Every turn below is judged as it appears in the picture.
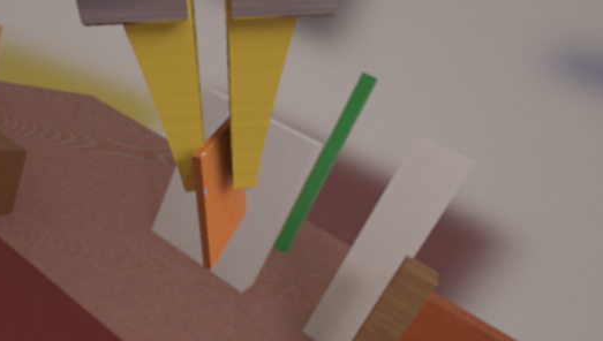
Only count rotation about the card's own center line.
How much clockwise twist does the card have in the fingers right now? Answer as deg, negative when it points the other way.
26
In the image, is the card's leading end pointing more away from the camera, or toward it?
away
